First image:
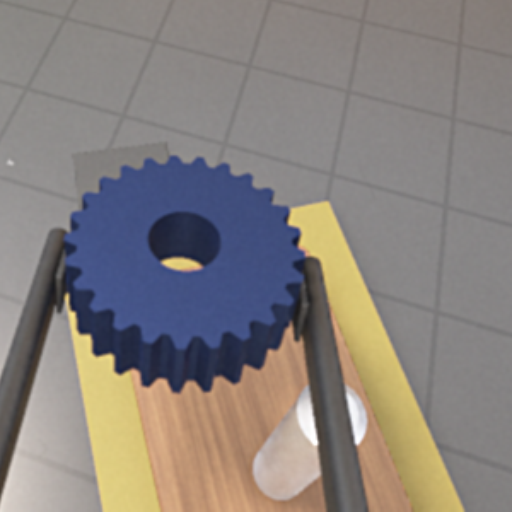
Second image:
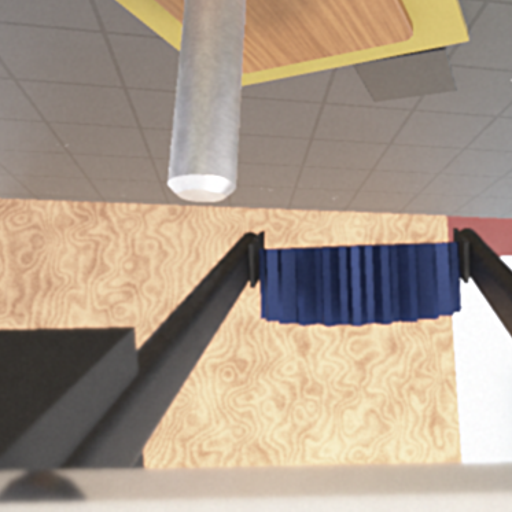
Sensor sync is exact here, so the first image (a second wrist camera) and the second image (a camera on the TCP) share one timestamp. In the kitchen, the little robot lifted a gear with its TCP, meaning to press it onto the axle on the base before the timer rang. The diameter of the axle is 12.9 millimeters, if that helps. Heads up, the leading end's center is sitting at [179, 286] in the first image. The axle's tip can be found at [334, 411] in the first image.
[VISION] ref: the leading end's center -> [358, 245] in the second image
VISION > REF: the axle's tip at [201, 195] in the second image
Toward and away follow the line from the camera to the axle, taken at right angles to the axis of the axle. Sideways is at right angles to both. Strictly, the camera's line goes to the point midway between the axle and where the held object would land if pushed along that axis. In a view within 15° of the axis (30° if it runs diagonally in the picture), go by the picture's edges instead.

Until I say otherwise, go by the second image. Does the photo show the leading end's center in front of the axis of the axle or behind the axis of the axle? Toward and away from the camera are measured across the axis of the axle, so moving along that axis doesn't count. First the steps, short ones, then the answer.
The second image: leading end at [358, 245], axle at [201, 195]
The first image: leading end at [179, 286], axle at [334, 411]
Let g be the gap along the axis, d the offset away from the second image's camera, and s the offset to the right in the second image
s ≈ 32.6 mm
In the second image it looks 8.8 mm out along the axis: 0.96 g + 0.28 d - 0.04 s = 8.8
In the first image it looks -4.6 mm out along the axis: 0.34 g + 0.77 d - 0.54 s = -4.6
Solving: g = 6.4 mm, d = 14.1 mm
Answer: behind
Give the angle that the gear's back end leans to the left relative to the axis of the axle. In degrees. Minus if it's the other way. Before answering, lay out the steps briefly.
Leading end at [358, 245]
10 mm back along its center line: [360, 291]
If it were straight, that would be at [359, 290]
The difference has a component of 2.1 px to the right
At about 4.55 px/mm, that's 2.1 / 4.55 = 0.5 mm
Its back end leans asin(0.5 / 10) = 3° that way, so its leading end points to the left
Answer: -3
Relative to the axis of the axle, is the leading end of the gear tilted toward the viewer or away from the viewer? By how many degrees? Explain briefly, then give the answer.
Leading end at [358, 245]
10 mm back along its center line: [360, 291]
If it were straight, that would be at [359, 290]
The difference has a component of 1.8 px away from the viewer
At about 0.86 px/mm, that's 1.8 / 0.86 = 2.1 mm
Its back end leans asin(2.1 / 10) = 12° that way, so its leading end points toward the viewer
Answer: 12 degrees toward
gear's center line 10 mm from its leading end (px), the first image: [182, 254]
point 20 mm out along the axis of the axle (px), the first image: [362, 380]
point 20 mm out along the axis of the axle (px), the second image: [194, 299]
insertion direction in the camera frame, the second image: [-0.02, -0.95, 0.31]
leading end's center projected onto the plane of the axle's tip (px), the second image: [358, 216]
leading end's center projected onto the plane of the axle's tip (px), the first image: [178, 299]
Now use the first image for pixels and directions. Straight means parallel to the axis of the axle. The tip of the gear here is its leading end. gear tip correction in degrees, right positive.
-6
